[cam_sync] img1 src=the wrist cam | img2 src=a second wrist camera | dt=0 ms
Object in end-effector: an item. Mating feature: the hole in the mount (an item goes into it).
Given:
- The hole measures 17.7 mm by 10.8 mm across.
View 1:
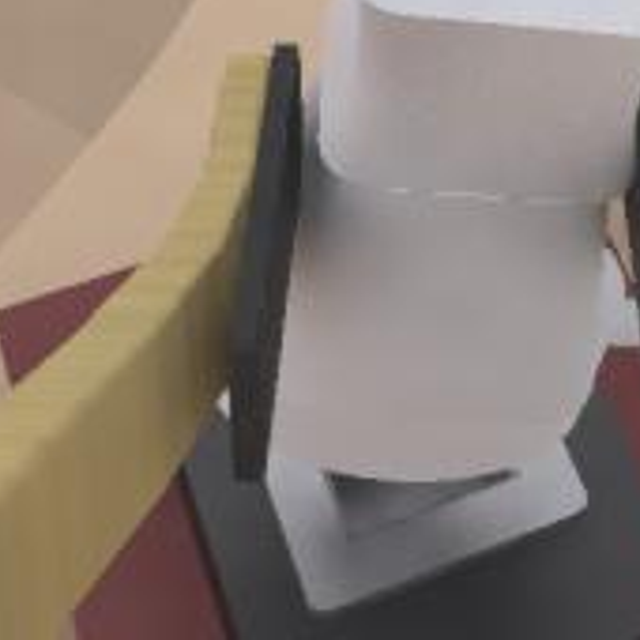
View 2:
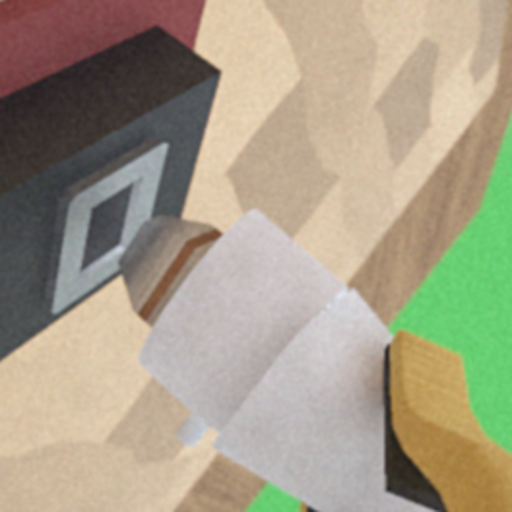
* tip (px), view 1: (379, 448)
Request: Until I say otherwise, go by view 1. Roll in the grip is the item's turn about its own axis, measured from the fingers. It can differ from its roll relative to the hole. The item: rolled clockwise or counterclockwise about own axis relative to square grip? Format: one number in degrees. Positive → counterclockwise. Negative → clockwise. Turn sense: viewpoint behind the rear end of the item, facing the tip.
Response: 0
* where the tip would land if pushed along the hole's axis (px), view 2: (109, 215)
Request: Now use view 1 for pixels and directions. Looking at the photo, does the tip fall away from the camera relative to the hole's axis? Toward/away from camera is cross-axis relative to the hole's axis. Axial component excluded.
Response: no
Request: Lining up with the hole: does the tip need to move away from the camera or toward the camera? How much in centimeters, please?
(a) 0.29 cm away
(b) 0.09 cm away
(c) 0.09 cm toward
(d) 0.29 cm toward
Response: a
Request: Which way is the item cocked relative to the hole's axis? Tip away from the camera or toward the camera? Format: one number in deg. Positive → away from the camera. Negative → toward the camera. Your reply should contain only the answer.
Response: -3
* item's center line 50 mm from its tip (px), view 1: (455, 169)
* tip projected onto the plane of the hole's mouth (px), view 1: (377, 478)
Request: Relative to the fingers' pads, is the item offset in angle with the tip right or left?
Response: left
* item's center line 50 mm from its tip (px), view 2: (357, 428)
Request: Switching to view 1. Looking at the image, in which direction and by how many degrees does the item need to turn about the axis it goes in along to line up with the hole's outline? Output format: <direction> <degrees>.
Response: counterclockwise 22
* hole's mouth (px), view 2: (109, 229)
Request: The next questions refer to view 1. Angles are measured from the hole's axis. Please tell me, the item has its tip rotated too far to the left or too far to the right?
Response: Too far to the left.
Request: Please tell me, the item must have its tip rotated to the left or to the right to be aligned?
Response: To the right.
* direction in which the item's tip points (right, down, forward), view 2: [-0.76, -0.64, 0.10]
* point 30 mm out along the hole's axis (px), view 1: (427, 316)
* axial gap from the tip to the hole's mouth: 0.71 cm
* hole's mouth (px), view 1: (413, 454)
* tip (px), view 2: (139, 238)
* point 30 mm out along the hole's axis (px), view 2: (239, 328)
